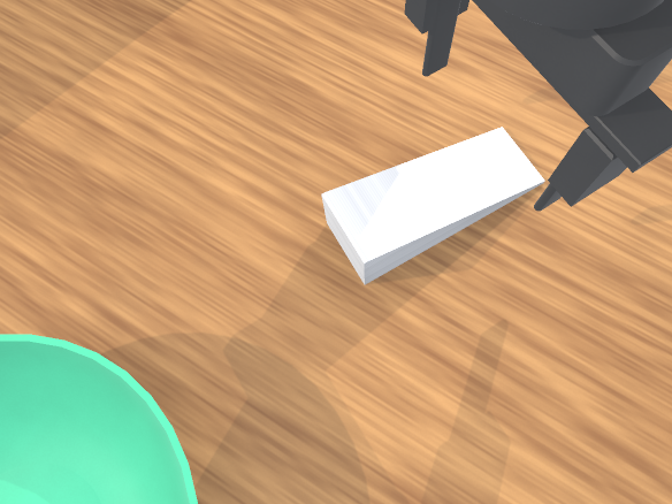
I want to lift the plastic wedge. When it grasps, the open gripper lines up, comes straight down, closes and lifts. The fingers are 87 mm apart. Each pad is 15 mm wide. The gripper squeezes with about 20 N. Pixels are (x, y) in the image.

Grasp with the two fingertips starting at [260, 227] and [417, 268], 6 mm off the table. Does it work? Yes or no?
No
